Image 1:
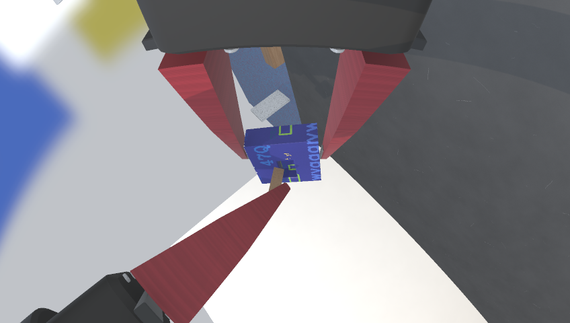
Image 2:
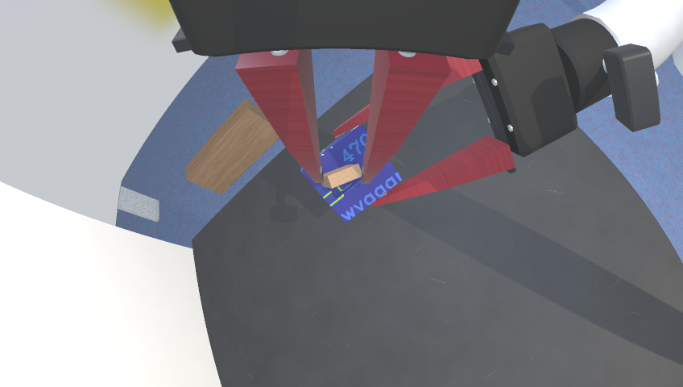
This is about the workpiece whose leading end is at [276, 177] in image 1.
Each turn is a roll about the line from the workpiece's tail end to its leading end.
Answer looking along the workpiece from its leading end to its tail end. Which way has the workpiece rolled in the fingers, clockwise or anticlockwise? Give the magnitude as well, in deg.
clockwise, 21°

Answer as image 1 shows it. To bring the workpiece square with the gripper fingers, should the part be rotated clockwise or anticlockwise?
clockwise

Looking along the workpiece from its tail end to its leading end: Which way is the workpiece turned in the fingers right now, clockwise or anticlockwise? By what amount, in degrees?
anticlockwise, 21°

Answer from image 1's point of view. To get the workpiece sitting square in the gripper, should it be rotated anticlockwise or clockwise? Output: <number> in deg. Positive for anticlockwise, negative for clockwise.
-21
